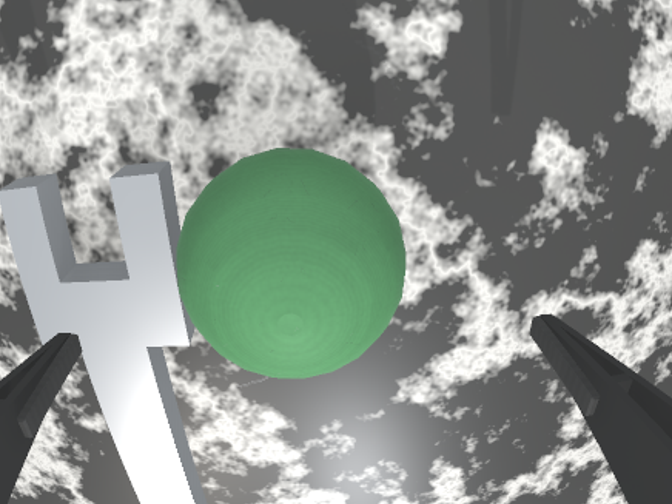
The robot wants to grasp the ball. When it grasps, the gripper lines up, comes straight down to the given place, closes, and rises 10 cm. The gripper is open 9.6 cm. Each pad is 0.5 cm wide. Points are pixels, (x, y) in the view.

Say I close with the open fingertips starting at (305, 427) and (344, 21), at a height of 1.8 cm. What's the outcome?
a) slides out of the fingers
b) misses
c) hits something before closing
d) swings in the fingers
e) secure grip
e
